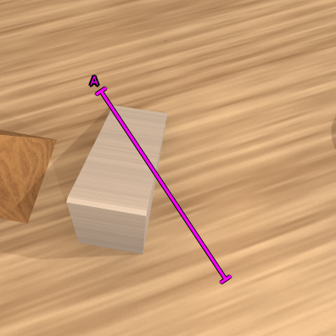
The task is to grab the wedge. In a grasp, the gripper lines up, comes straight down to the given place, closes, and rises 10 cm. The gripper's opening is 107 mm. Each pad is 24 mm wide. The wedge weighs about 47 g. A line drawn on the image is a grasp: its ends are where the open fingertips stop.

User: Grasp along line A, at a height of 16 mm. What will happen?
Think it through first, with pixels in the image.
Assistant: Open fingertips: (100, 91) and (225, 279)
Way in: clear.
The fingers overlap it by 20 mm from their tips.
They meet a corner or a slope.
That's too steep for friction to hold.
Answer: It slips out of the fingers as they lift.
